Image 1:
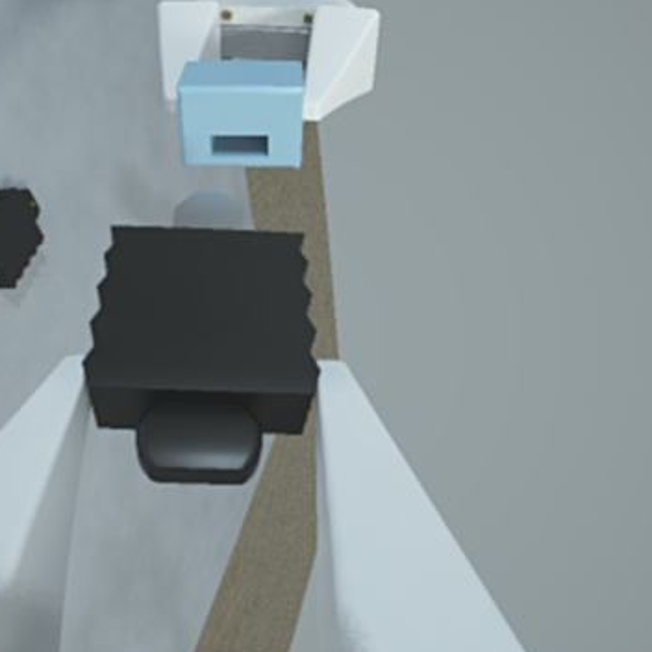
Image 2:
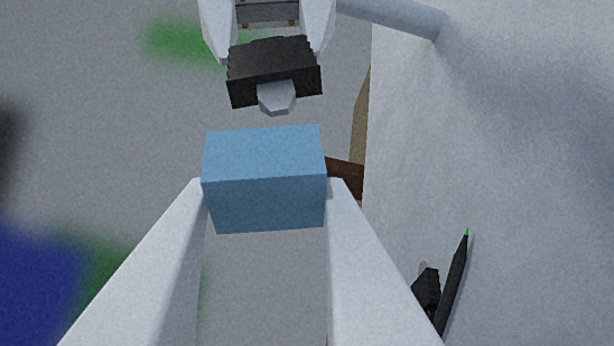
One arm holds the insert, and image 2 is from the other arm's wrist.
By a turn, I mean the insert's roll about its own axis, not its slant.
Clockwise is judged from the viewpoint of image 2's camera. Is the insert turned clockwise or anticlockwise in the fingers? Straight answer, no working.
Anticlockwise
